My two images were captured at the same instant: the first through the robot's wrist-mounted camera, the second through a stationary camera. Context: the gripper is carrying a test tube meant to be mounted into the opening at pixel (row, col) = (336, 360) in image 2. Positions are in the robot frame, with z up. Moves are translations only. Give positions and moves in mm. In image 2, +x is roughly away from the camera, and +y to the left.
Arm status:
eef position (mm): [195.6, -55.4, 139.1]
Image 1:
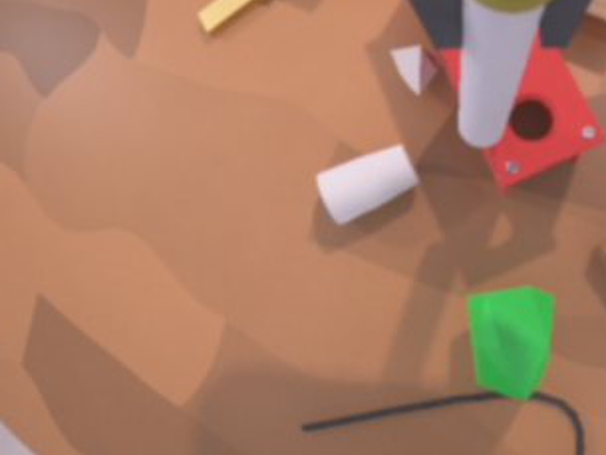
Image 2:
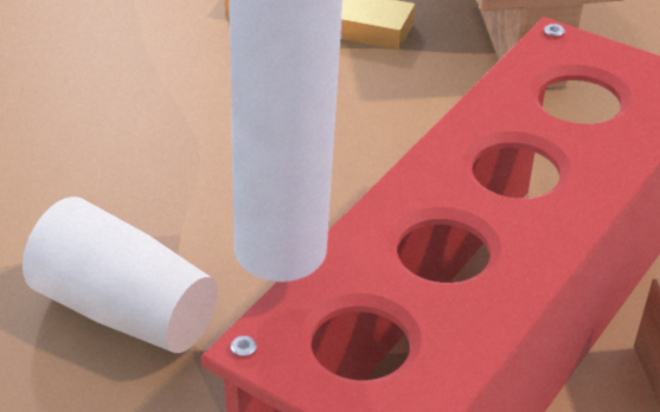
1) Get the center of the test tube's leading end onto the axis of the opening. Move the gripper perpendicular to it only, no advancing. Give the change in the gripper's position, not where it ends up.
[-12.3, -15.9, 0.0]
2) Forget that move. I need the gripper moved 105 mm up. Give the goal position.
[195.6, -55.4, 244.1]
